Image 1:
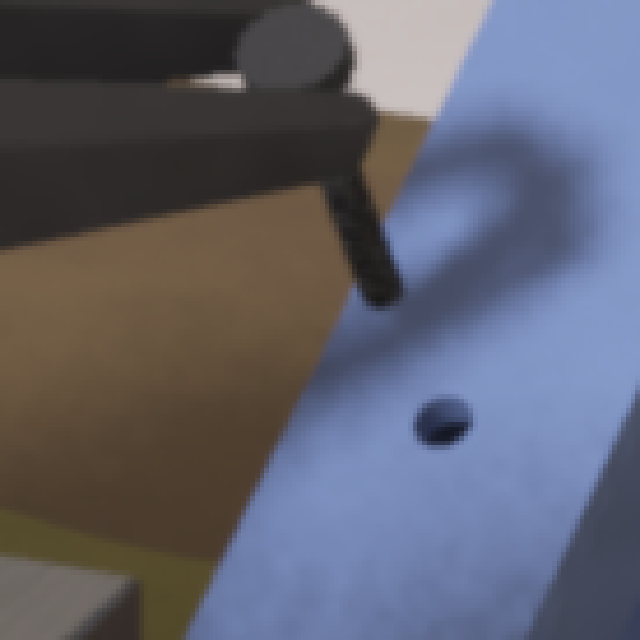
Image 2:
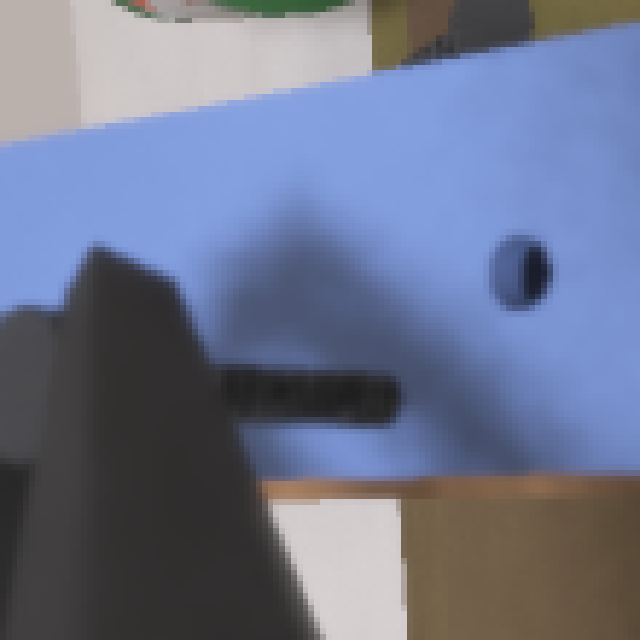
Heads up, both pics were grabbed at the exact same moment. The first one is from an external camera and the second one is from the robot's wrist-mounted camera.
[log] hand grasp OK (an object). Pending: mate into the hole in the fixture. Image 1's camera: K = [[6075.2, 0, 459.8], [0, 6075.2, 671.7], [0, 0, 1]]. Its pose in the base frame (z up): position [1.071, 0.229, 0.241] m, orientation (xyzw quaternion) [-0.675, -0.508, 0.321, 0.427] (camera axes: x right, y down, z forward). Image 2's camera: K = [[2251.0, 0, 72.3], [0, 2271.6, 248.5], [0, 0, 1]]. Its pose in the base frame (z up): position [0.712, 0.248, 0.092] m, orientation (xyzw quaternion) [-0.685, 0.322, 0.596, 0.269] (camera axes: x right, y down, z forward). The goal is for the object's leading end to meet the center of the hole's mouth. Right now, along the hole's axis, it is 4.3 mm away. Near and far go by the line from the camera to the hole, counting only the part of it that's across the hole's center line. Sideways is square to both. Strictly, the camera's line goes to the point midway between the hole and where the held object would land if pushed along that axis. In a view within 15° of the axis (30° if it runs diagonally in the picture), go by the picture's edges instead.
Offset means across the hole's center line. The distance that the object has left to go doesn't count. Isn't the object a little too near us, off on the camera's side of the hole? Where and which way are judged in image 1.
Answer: No
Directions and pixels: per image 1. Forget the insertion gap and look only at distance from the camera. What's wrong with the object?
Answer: Too far from the camera.
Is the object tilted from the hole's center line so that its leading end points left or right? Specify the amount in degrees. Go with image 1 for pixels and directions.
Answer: left, 4°
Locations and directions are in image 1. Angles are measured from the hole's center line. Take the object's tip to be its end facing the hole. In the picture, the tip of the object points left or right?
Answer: left
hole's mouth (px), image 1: (443, 422)
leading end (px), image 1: (383, 293)
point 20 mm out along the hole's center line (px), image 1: (377, 288)
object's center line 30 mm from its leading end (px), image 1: (299, 68)
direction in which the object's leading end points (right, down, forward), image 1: [0.22, 0.56, 0.80]
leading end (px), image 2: (384, 400)
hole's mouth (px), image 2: (519, 273)
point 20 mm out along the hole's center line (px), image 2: (331, 260)
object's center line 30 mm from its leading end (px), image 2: (53, 386)
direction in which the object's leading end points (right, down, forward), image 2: [0.77, 0.07, 0.64]
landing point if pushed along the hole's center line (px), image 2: (422, 400)
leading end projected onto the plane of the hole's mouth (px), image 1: (397, 321)
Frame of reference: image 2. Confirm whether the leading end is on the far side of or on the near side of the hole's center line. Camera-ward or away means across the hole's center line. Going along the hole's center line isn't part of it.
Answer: far side
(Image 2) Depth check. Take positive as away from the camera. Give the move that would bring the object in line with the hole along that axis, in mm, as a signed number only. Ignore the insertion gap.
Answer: -8.0
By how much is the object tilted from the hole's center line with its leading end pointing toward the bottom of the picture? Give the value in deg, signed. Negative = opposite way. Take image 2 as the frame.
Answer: 1
